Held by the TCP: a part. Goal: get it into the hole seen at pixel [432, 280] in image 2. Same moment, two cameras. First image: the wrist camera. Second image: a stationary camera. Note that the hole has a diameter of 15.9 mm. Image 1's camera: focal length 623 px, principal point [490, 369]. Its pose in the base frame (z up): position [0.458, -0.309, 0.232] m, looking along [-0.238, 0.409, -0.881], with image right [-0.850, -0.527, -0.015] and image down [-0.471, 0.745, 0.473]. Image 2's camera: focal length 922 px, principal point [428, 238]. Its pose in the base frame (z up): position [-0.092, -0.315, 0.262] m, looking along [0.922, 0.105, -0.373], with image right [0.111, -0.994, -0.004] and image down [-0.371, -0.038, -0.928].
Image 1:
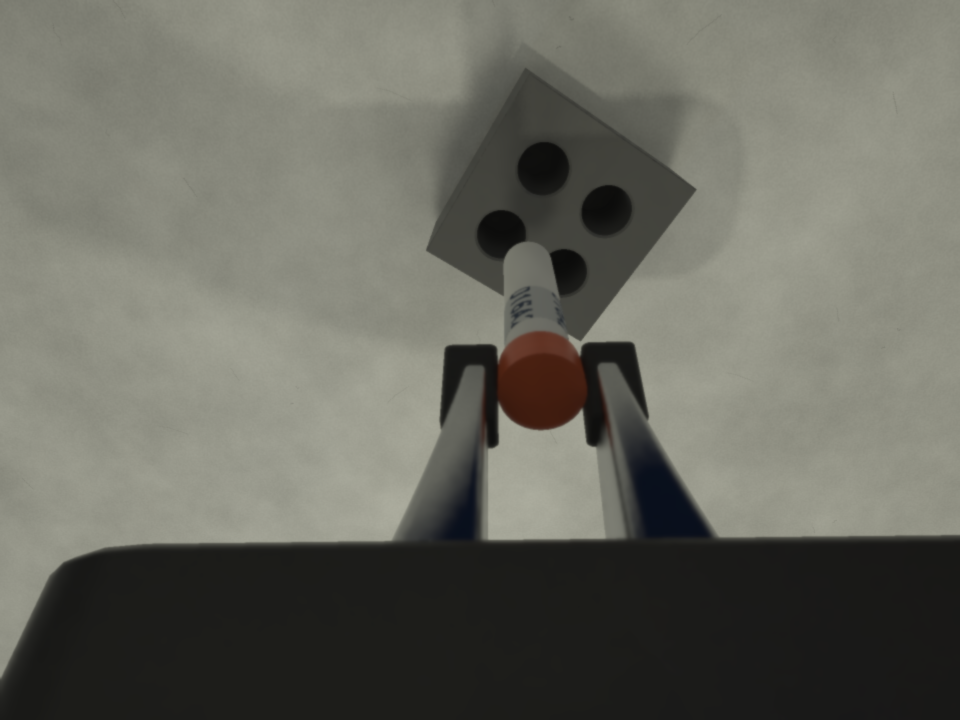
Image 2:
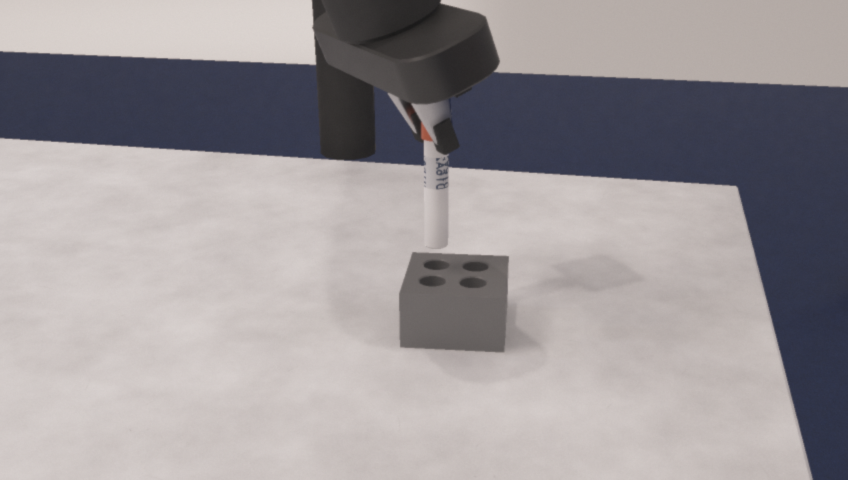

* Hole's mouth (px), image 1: [563, 273]
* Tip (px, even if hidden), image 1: [527, 263]
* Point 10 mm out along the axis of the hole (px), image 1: [565, 283]
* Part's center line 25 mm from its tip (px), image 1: [530, 294]
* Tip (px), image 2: [436, 245]
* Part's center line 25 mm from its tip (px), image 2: [436, 205]
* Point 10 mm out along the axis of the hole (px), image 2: [432, 264]
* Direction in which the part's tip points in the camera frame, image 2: [0.00, 0.93, 0.37]
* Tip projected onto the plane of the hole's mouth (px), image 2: [436, 270]
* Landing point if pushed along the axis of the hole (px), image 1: [525, 247]
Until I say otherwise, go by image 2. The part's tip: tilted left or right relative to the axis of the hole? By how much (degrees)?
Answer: 0°
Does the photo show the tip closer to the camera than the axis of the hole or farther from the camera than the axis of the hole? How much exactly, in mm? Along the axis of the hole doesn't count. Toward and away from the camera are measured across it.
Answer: 15 mm farther
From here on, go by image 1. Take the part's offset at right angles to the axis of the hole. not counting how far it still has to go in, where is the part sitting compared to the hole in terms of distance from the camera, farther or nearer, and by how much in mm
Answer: nearer, 11 mm
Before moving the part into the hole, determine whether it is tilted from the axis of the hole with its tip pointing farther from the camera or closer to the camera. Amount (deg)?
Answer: 0°
